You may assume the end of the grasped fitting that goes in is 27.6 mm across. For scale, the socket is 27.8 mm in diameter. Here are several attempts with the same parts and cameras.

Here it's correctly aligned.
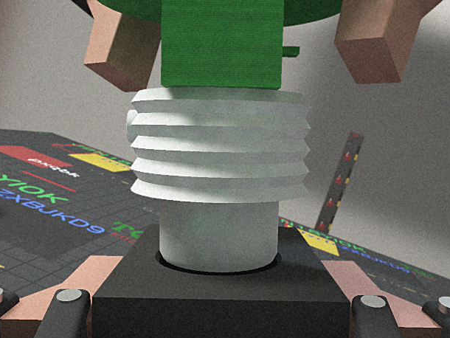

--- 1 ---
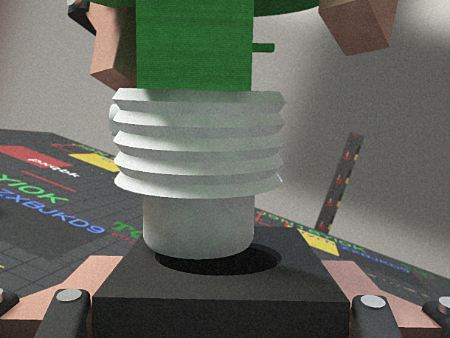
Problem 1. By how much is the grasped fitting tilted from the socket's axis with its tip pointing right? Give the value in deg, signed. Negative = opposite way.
0

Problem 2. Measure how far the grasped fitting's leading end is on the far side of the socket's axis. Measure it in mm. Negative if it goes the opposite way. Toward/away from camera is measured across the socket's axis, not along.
7.5

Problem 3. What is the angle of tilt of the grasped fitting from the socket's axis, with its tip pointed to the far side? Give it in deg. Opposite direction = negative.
5

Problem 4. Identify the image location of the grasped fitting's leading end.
(198, 239)

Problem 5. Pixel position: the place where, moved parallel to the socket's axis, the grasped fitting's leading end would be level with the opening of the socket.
(198, 246)

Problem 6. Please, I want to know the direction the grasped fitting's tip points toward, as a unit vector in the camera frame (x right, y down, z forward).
[-0.02, 0.98, 0.19]

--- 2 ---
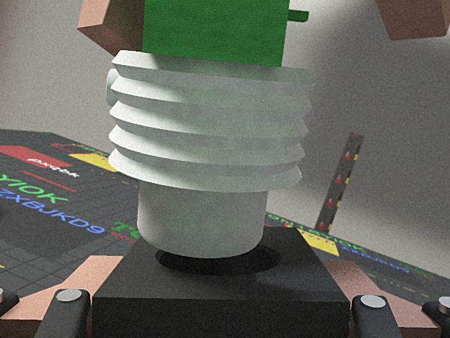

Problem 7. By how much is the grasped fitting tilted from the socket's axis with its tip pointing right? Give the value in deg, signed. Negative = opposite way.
-4

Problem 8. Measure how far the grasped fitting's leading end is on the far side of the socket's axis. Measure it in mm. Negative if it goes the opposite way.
-5.6

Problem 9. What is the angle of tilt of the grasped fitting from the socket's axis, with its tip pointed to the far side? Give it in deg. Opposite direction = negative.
9

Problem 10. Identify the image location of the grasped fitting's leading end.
(200, 232)

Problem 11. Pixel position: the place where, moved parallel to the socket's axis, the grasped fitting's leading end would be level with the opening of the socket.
(199, 261)

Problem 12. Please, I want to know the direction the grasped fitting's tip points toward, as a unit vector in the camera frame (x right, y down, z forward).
[-0.10, 0.96, 0.25]

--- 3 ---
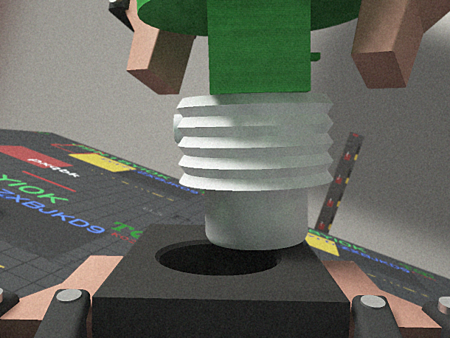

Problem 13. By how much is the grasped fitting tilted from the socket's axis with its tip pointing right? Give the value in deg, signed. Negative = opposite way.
3

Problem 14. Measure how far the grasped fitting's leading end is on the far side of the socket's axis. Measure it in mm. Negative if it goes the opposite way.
16.0

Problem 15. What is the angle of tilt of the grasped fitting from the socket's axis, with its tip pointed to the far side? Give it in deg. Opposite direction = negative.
1

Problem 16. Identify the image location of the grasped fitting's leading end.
(256, 236)

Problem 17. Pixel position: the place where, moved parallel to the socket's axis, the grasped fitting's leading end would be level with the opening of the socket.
(256, 239)

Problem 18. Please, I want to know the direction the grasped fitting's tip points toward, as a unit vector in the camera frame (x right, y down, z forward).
[0.03, 0.99, 0.12]

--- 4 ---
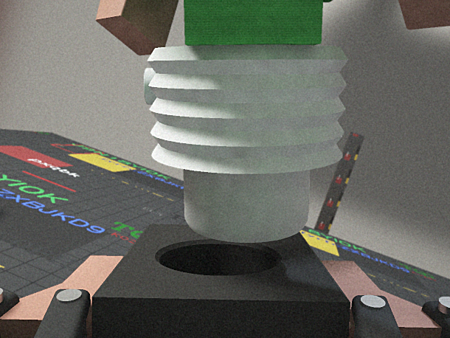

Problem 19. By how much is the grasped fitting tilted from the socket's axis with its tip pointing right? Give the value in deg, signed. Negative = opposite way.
1

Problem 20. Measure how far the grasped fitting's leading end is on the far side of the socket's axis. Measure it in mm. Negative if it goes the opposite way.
-3.9

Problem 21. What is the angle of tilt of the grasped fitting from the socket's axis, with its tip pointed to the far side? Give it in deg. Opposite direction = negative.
8

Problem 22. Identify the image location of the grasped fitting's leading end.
(246, 220)

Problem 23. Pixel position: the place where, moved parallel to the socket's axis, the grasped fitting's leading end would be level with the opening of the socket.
(244, 260)

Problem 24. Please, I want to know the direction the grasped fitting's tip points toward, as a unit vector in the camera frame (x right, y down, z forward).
[0.01, 0.97, 0.24]

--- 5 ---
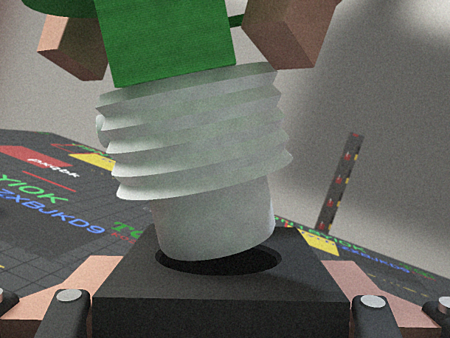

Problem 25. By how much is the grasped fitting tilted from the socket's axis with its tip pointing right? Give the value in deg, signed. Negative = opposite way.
13

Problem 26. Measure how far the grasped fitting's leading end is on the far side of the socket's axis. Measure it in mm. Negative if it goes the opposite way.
0.1

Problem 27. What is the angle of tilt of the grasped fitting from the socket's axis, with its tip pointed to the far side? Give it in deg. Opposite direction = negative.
4

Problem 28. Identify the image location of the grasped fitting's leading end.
(218, 237)

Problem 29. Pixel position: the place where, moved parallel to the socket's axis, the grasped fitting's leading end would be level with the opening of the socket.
(218, 254)

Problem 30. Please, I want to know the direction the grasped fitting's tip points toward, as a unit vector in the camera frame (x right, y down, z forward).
[0.19, 0.96, 0.18]

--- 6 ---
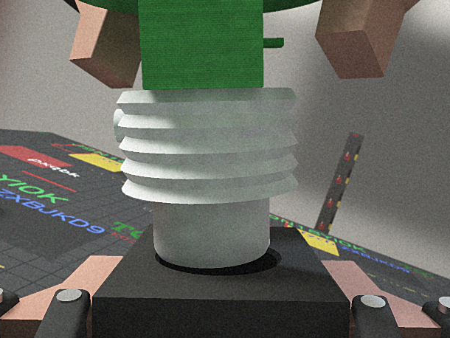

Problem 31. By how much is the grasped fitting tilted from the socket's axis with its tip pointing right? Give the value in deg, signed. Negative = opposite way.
3

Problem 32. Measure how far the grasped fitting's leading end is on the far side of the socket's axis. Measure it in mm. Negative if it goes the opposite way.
1.9

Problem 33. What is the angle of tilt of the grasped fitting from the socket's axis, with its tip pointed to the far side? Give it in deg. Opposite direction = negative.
4

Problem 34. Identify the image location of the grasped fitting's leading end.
(212, 247)

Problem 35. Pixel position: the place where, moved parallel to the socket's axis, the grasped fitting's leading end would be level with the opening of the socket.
(212, 252)

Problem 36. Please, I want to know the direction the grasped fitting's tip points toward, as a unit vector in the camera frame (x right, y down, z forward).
[0.02, 0.98, 0.17]

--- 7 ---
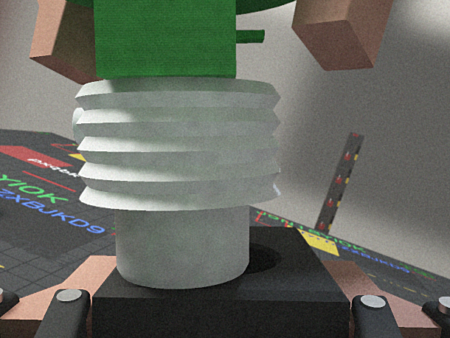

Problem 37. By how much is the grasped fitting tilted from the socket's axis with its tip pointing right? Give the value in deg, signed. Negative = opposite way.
2

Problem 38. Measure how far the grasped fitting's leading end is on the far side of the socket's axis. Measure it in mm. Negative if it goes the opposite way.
-11.0

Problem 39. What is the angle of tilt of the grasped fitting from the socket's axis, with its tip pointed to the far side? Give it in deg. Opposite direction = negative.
0

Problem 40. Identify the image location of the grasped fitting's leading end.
(183, 266)

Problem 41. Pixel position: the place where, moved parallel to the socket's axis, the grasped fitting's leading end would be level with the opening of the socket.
(183, 269)

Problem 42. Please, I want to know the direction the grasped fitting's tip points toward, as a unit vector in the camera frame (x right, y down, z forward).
[0.01, 0.99, 0.10]
